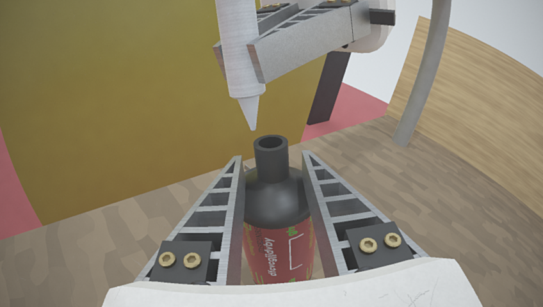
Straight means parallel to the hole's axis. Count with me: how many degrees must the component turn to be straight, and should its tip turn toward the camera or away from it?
2 degrees, away from the camera.
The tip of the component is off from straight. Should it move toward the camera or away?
away
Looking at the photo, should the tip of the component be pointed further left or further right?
It should be pointed further left.
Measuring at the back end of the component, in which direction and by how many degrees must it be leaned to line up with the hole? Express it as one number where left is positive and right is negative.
-2°
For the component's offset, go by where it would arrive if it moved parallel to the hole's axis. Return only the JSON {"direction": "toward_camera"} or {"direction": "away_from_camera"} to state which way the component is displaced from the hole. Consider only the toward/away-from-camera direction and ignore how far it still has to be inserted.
{"direction": "away_from_camera"}
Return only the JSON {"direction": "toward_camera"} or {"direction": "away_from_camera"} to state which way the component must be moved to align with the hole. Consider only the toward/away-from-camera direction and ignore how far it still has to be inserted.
{"direction": "toward_camera"}
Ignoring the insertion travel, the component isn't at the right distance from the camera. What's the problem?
It's too far from the camera.
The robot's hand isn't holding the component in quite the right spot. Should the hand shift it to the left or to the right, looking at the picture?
It should shift it to the right.
